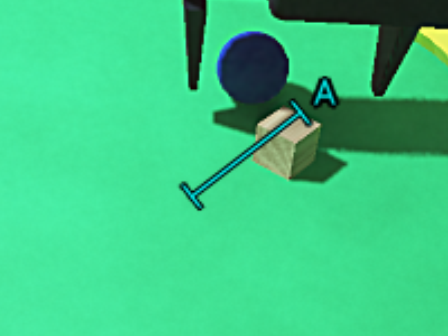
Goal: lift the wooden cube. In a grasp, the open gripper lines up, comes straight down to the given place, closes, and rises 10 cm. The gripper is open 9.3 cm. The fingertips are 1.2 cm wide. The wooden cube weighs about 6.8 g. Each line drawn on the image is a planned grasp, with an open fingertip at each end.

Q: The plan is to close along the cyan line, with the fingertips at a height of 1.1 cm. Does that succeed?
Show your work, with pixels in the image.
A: Open fingertips: [191, 196] and [300, 112]
Way in: clear.
The fingers overlap it by 1.1 cm from their tips.
Width at the pads: 2.3 cm
Once gripped, the pads press on it about 5° from head-on.
Weight: about 6.8 g
Center of mass: [286, 142], 0.9 cm horizontally from the middle of where it's gripped
The pads can hold that.
Answer: Yes.
